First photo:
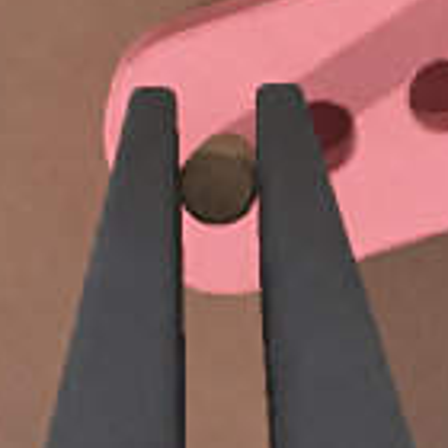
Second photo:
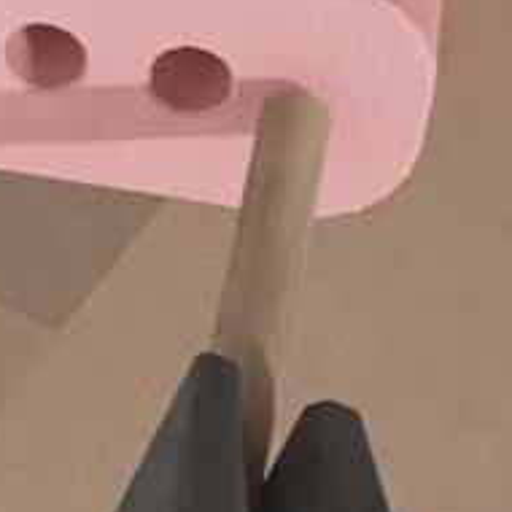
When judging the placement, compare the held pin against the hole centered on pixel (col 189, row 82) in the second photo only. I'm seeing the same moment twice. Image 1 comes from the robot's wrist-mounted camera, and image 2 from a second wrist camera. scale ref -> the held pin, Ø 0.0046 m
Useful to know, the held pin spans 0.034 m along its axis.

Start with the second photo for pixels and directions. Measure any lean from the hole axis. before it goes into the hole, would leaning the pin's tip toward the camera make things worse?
yes
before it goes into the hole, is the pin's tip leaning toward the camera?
yes
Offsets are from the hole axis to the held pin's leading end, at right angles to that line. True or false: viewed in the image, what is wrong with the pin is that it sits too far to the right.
True
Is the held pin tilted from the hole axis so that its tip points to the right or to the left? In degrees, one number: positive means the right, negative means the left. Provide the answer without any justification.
2
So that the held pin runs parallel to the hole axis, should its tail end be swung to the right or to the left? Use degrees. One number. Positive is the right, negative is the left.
2
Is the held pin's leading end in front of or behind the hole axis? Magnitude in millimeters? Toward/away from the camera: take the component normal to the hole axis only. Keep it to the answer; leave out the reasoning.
0.4 mm behind
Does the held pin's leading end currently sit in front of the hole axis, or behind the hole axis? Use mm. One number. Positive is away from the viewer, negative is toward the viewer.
0.4
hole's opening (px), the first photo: [320, 138]
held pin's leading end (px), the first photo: [226, 163]
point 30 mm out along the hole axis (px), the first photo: [347, 243]
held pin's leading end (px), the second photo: [297, 110]
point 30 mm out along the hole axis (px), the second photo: [118, 433]
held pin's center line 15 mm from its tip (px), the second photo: [258, 303]
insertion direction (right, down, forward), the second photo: [0.18, -0.70, 0.69]
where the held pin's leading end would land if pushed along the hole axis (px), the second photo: [298, 105]
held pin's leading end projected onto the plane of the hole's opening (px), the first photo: [225, 162]
